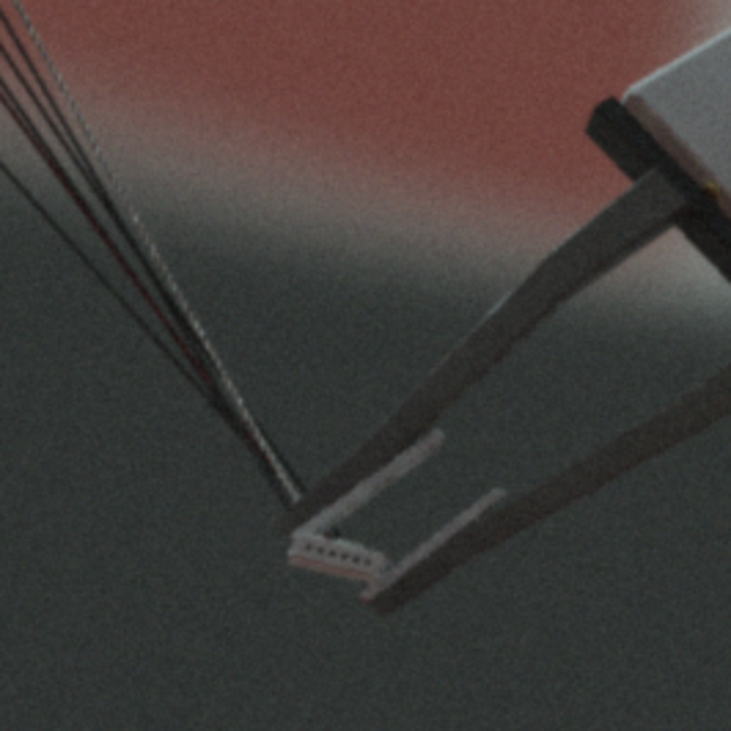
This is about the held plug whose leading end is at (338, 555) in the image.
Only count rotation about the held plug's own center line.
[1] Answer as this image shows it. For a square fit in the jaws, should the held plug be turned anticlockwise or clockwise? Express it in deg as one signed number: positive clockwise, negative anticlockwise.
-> +26
